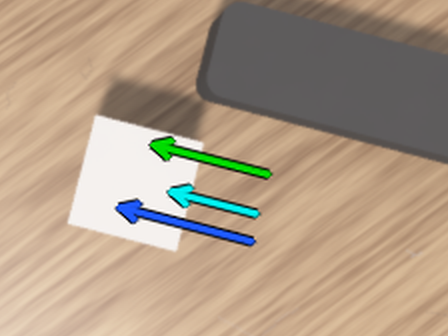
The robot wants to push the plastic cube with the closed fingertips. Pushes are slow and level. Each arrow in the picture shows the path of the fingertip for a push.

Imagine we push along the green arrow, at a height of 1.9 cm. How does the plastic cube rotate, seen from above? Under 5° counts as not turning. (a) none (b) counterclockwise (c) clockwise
b
